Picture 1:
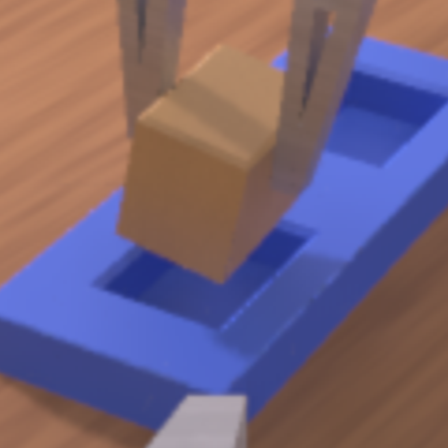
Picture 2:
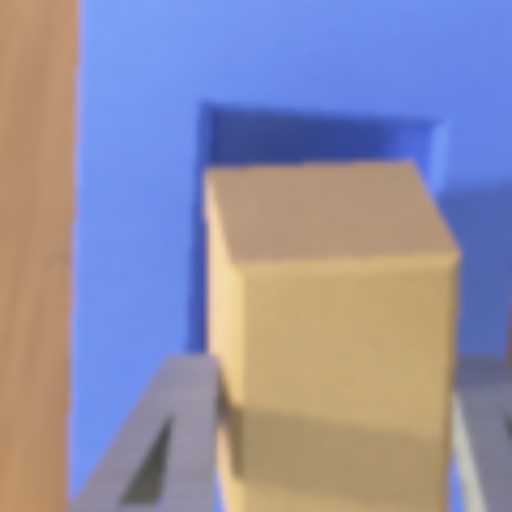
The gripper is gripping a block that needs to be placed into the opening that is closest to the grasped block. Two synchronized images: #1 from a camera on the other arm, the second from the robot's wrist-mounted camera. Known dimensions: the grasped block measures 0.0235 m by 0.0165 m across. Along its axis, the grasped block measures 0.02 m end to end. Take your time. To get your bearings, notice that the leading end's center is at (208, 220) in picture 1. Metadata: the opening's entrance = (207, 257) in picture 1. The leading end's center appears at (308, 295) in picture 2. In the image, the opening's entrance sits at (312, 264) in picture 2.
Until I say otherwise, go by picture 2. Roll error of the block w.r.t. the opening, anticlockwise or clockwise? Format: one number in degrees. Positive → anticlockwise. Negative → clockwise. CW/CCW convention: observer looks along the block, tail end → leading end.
3

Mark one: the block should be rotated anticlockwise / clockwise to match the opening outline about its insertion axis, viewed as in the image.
clockwise

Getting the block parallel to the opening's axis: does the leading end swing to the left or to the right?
right
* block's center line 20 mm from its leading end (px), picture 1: (234, 102)
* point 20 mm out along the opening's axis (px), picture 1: (209, 133)
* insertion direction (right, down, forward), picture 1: [-0.05, 0.88, 0.47]
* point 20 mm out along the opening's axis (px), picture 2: (298, 369)
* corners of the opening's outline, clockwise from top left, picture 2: (210, 113), (435, 131), (409, 407), (196, 389)
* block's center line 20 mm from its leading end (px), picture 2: (344, 408)
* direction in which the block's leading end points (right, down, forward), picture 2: [-0.11, -0.29, 0.95]
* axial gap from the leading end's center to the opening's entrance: 6.2 mm
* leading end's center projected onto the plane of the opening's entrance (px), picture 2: (312, 265)
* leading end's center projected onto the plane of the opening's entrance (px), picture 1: (207, 257)
